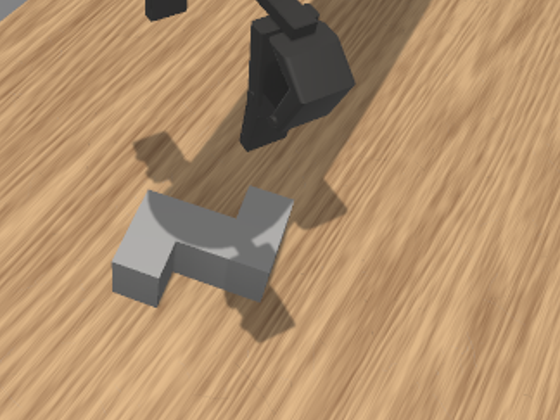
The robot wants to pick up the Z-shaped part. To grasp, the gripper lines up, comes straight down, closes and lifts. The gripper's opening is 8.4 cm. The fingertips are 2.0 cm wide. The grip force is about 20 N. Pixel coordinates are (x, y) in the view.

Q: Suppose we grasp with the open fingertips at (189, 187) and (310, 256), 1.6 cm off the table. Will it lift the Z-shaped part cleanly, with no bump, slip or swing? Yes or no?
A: Yes
